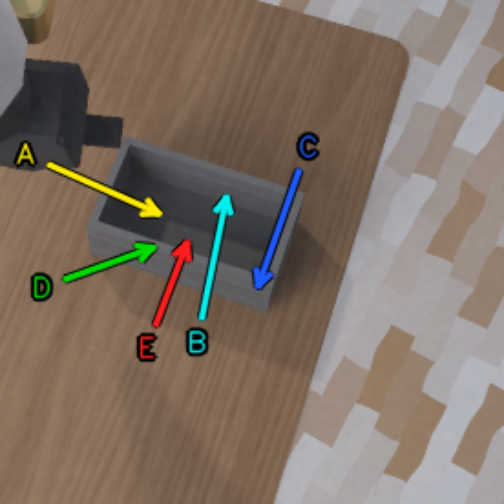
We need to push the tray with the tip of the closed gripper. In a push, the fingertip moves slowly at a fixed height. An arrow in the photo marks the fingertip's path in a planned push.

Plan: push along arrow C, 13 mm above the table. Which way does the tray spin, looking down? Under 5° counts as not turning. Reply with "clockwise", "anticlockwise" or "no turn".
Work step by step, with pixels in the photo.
The push goes from (298, 171) to (258, 286).
In the photo, it goes mostly down.
The center of mass is at (195, 226).
The push's line passes right of the center of mass.
Pushing down, right of the center of mass, turns it clockwise.
Answer: clockwise
